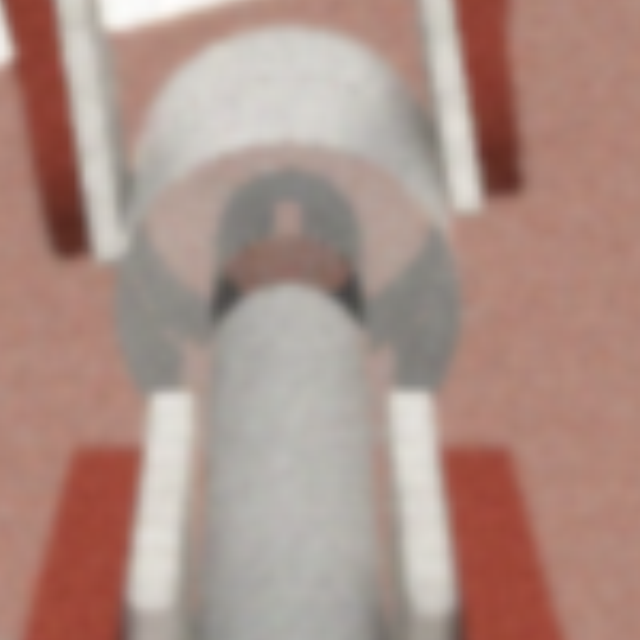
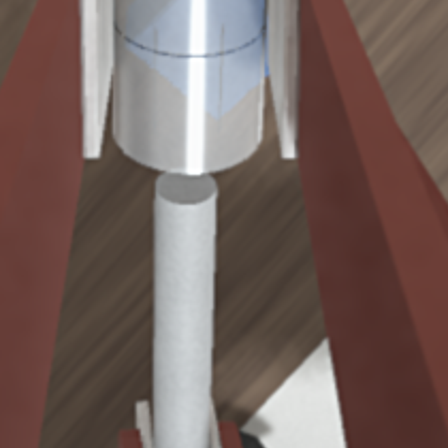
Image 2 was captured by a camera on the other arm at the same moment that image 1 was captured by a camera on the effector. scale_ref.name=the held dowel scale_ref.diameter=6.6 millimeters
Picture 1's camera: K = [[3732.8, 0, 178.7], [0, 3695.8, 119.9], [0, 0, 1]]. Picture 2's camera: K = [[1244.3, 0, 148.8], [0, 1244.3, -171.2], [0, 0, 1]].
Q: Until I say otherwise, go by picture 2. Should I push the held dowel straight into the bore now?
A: Yes. It's lined up and straight, so push it straight in.
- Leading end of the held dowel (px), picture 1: (288, 358)
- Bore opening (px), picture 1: (288, 308)
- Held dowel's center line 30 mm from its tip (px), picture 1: (290, 602)
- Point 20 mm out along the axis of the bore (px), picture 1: (288, 446)
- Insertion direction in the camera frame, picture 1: [0.03, -0.23, 0.97]
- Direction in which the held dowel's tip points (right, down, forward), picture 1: [0.03, -0.23, 0.97]
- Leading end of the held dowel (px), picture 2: (185, 185)
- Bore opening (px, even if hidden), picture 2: (187, 128)
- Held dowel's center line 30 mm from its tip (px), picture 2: (181, 400)
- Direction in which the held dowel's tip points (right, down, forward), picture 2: [0.00, -0.94, -0.35]
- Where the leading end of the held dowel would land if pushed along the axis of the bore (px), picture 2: (187, 127)
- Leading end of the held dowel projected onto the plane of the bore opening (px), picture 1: (288, 310)
